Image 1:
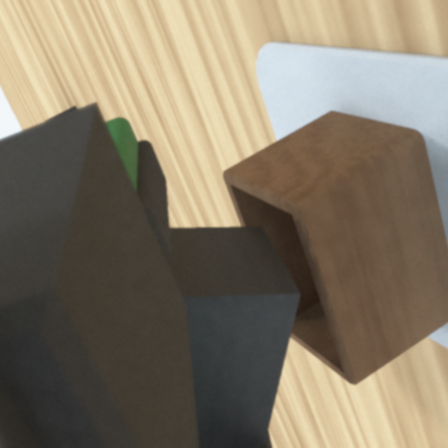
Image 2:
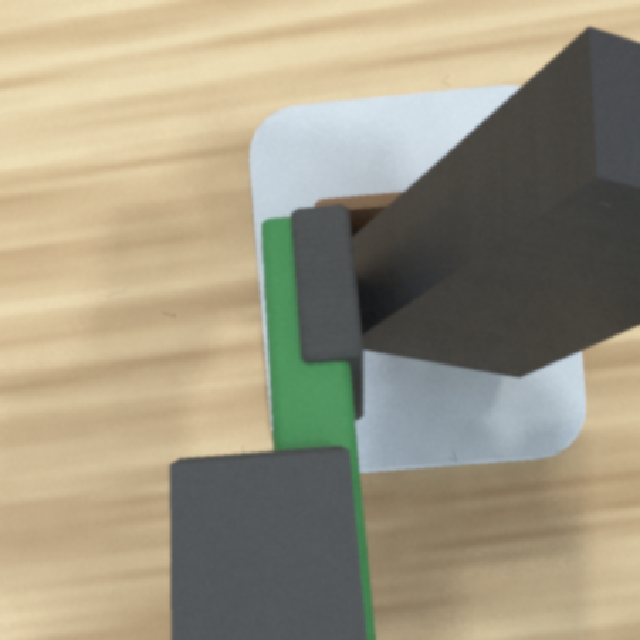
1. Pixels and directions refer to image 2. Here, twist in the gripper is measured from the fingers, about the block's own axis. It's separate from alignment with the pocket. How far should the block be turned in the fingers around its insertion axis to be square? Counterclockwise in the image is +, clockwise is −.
7.6°

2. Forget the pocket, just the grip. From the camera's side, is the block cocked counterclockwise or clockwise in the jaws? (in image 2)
clockwise

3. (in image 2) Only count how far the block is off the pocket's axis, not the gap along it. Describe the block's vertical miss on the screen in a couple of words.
Too far down

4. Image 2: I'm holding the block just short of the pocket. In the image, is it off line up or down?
down

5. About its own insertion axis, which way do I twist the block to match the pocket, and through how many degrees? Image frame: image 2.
Counterclockwise, through 10.7 degrees.

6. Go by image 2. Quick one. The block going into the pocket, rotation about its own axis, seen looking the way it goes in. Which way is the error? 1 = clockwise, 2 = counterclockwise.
1

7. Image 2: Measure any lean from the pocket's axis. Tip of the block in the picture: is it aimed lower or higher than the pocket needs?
lower

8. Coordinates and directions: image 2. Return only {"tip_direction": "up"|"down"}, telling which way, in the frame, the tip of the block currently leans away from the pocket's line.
{"tip_direction": "down"}

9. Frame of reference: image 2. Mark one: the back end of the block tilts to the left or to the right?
right

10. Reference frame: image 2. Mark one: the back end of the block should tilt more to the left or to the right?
left
